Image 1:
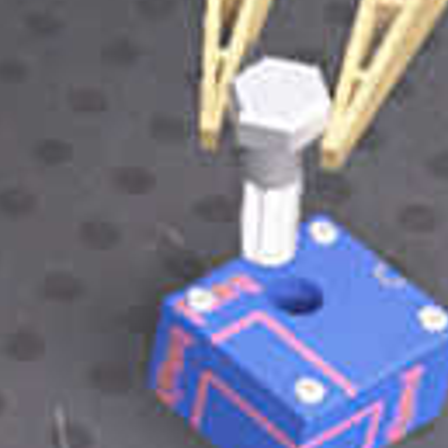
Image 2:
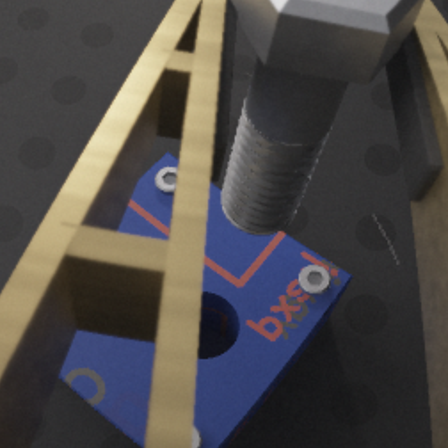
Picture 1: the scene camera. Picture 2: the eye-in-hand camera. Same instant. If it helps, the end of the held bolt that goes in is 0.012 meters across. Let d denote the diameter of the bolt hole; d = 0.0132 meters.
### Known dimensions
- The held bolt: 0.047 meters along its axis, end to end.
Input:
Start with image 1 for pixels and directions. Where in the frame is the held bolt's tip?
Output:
(267, 246)
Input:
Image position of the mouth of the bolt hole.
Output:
(294, 295)
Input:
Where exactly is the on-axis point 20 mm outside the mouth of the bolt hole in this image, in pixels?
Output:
(310, 231)
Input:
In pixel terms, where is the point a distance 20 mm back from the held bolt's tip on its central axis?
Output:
(272, 182)
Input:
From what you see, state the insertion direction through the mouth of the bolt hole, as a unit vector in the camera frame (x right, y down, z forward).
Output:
[-0.01, 0.67, 0.74]
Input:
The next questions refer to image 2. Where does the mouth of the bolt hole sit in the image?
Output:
(202, 324)
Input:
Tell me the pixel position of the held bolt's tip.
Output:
(257, 205)
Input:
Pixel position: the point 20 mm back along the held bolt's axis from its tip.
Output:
(284, 125)
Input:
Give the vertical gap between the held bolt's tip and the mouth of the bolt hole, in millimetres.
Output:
25
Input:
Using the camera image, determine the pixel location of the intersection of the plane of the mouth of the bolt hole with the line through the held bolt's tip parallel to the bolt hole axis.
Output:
(248, 262)
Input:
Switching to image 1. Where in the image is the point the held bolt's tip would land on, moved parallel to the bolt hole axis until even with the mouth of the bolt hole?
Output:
(249, 326)
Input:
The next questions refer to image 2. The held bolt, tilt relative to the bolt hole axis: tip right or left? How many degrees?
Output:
6 deg left
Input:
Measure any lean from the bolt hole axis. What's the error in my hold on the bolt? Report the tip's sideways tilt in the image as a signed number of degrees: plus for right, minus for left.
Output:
-6°
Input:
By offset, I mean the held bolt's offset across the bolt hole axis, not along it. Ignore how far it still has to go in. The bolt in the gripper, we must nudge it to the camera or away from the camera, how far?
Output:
To the camera, 13 mm.
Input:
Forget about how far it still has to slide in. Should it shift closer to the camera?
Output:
Yes
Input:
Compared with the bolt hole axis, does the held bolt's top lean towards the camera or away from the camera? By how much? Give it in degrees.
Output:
6 deg away
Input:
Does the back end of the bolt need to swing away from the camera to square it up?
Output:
No
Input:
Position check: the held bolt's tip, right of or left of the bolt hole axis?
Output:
Right
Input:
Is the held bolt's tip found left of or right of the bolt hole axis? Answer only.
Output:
Right
